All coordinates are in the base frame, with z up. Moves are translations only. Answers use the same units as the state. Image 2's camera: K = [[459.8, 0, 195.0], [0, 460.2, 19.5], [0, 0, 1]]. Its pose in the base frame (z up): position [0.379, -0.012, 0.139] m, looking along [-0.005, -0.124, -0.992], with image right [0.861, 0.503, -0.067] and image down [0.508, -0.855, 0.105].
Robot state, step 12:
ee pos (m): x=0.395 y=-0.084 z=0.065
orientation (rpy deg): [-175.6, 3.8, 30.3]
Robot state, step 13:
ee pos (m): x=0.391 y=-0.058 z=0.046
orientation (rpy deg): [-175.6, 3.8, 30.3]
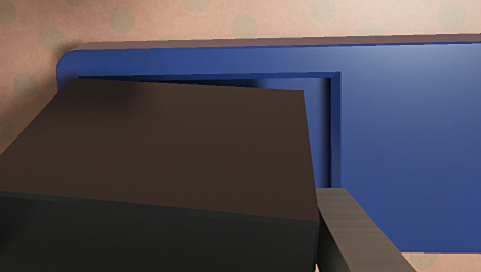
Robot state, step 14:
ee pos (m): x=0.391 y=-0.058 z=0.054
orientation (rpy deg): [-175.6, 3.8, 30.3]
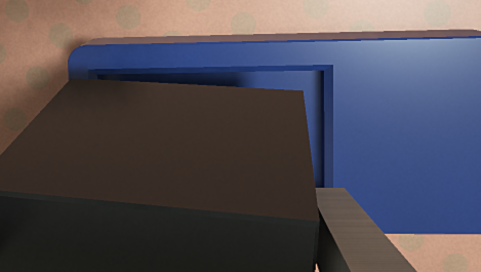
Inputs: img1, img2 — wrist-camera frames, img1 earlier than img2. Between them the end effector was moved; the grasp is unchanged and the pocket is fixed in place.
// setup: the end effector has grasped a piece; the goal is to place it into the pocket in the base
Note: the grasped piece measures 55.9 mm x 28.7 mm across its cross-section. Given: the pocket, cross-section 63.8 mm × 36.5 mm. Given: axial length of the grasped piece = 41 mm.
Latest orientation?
[-175.6, 3.8, 30.3]
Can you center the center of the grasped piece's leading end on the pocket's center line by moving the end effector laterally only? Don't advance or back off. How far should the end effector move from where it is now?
x=0.008 y=-0.002 z=0.000
